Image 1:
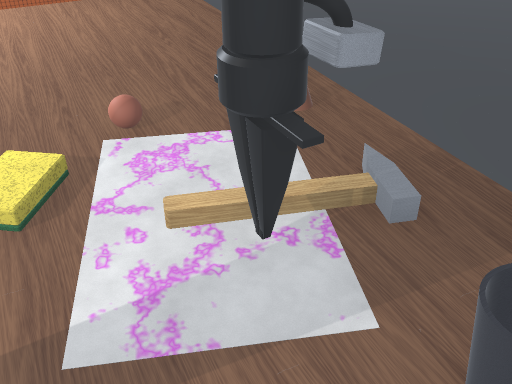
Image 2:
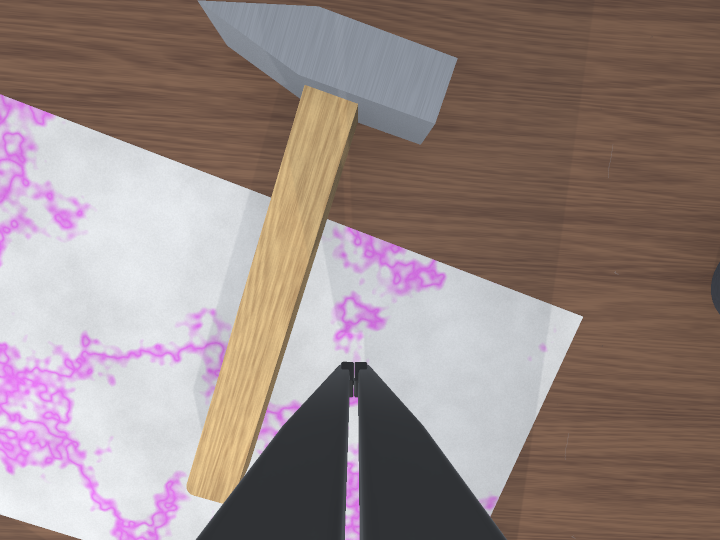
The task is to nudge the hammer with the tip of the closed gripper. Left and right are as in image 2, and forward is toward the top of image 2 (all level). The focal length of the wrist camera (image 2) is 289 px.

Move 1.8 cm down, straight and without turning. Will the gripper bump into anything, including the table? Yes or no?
Yes
